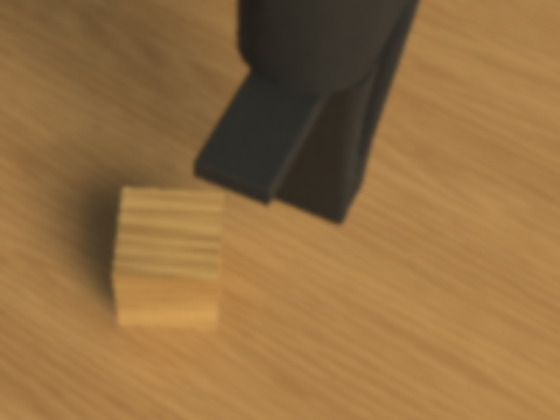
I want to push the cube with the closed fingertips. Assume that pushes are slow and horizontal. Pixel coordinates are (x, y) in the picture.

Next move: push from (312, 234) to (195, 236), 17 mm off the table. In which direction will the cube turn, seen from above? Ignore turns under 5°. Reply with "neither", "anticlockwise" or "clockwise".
anticlockwise

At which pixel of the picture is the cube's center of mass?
(170, 259)

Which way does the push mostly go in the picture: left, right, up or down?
left
